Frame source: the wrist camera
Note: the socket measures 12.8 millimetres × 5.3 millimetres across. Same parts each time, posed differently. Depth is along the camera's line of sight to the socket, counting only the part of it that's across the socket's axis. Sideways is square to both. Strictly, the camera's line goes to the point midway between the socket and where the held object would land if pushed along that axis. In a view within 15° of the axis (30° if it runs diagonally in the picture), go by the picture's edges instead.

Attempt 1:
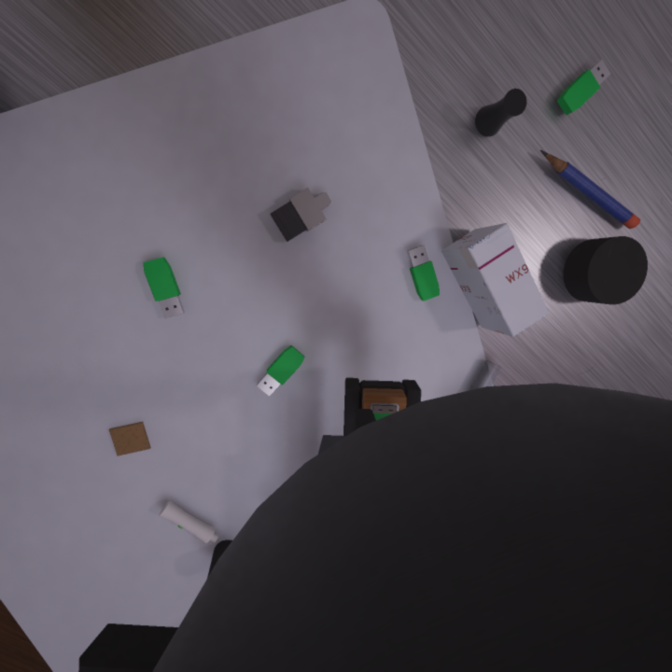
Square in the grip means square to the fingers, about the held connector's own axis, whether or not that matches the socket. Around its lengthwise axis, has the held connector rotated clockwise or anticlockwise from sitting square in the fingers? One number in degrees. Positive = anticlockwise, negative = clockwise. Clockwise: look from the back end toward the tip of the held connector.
0
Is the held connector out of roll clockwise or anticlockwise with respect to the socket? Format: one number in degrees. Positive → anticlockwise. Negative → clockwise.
0
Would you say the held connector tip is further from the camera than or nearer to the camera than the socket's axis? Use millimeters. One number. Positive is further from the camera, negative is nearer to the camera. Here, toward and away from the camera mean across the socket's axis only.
-0.2
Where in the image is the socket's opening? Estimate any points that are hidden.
x=384, y=409

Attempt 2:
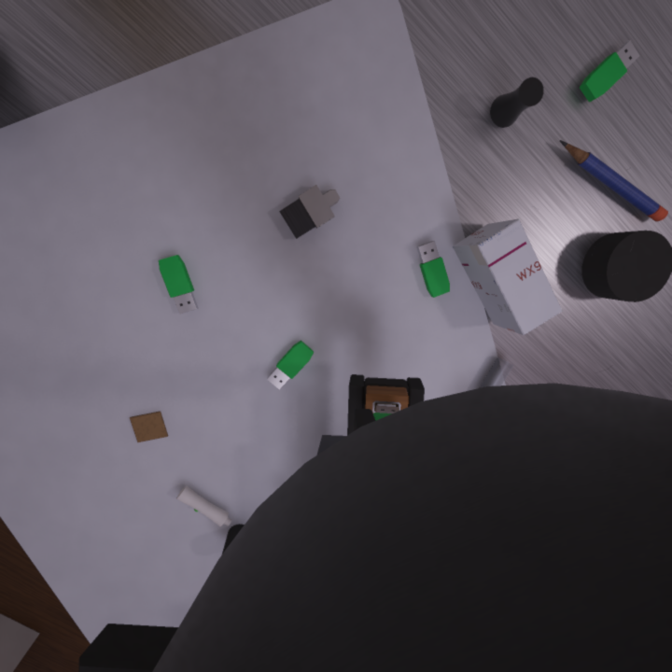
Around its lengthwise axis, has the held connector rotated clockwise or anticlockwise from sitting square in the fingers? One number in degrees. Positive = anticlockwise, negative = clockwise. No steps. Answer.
0
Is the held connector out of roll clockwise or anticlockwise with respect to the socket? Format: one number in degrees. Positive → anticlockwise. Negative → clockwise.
0
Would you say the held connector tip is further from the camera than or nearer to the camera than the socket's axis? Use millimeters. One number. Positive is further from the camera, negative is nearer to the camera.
-0.1
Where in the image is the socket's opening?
x=386, y=407

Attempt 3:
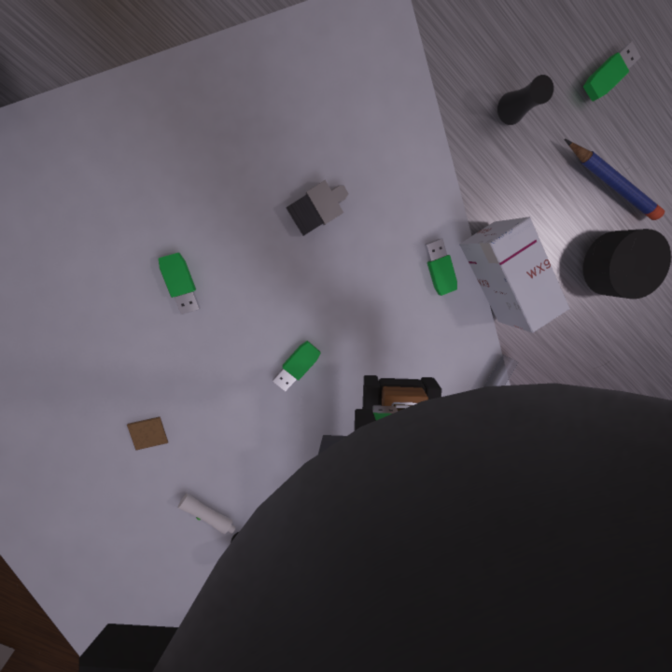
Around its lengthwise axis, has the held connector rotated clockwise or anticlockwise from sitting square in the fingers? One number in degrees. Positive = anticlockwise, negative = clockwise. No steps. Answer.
0
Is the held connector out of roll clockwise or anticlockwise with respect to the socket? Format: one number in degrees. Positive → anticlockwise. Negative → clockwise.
0
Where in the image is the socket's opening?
x=405, y=409

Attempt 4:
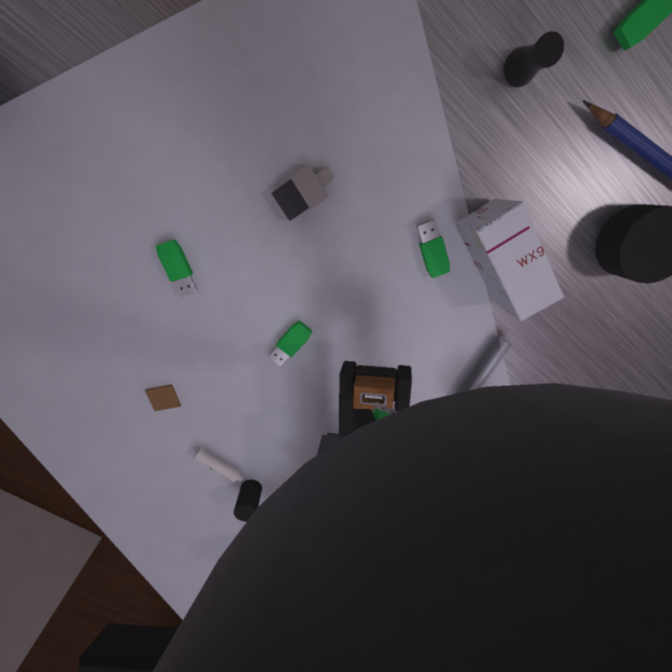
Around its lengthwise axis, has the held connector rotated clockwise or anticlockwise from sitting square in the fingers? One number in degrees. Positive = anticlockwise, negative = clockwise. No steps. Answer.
-22
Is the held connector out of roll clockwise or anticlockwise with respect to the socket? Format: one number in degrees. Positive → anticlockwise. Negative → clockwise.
-22
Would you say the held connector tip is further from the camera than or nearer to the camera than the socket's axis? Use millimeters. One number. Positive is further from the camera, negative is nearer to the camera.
-1.9
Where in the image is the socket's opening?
x=373, y=399

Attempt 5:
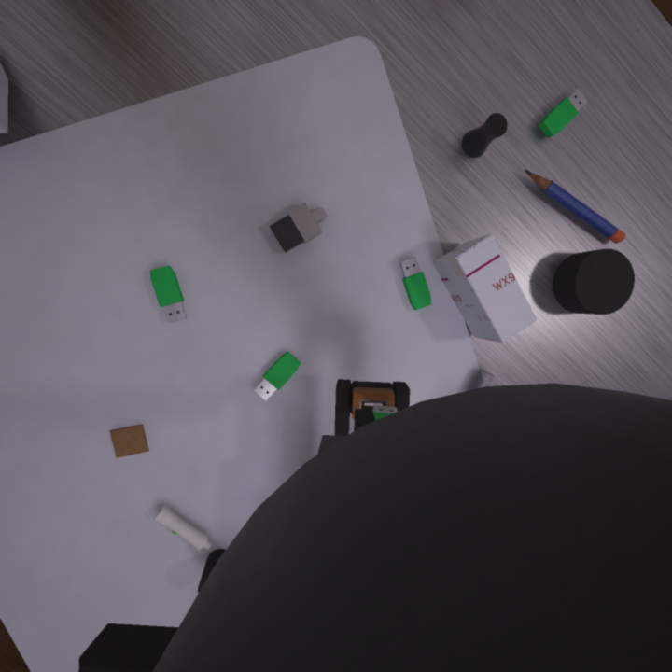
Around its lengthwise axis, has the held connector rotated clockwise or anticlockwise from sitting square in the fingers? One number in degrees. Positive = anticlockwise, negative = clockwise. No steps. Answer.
-5
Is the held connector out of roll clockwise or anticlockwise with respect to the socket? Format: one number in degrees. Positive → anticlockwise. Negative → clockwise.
-5
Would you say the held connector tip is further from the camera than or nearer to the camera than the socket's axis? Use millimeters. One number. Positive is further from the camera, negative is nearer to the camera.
1.3
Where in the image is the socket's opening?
x=373, y=406

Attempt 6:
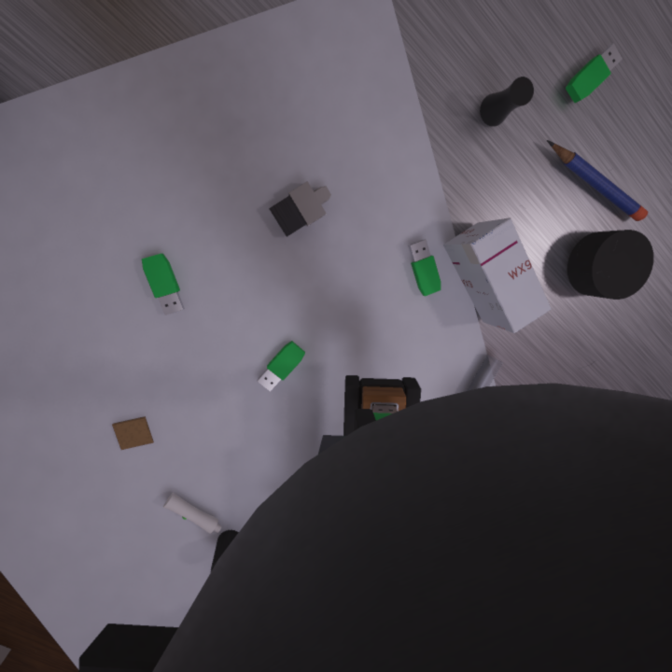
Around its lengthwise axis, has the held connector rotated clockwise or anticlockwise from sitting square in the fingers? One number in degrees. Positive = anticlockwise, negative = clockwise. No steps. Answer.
0
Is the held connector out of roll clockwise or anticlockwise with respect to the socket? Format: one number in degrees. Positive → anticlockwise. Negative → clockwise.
0
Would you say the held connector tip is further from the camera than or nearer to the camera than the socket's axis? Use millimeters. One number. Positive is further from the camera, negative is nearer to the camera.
0.0
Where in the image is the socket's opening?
x=384, y=408

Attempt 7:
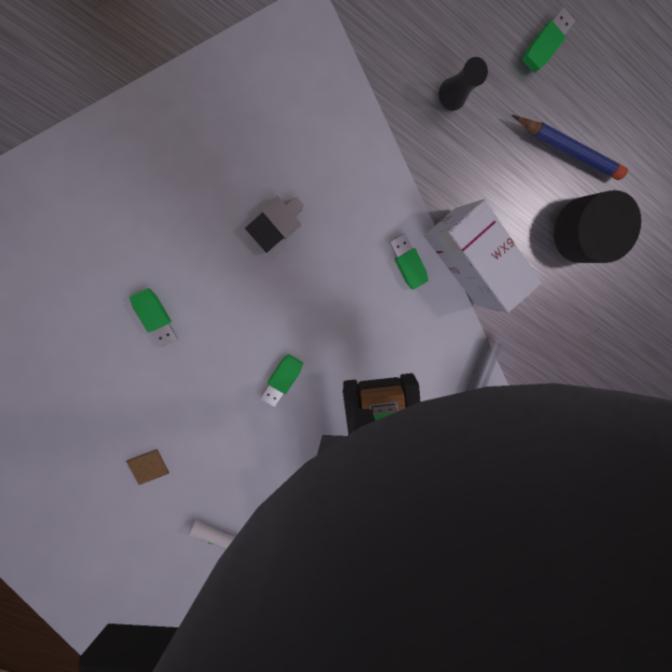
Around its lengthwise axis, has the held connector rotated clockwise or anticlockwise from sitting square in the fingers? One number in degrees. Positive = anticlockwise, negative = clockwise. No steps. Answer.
9
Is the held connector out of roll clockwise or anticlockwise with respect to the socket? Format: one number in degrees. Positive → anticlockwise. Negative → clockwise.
0
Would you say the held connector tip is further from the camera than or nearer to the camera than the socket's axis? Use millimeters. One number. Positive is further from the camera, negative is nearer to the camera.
0.2
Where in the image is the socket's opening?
x=383, y=409

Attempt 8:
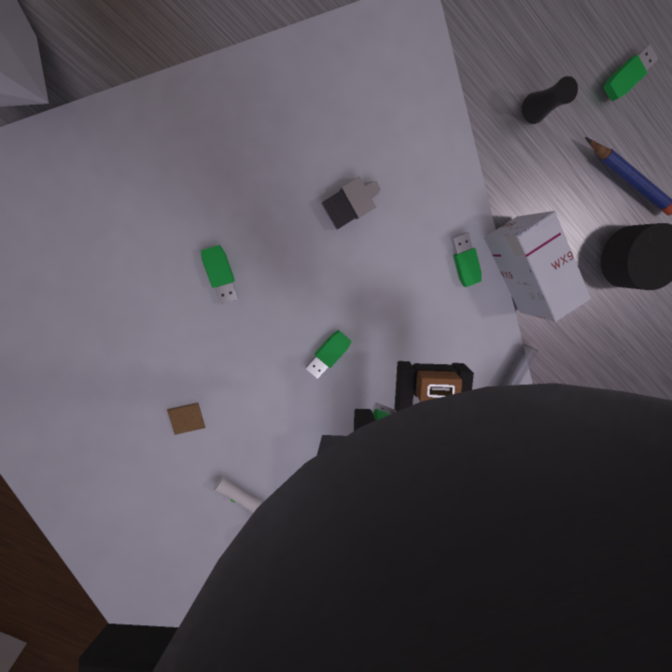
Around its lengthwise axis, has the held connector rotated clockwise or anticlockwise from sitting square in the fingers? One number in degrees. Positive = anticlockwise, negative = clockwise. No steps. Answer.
-21
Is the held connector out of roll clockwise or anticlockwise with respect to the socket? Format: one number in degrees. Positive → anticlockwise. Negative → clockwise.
-21
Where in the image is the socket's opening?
x=441, y=391
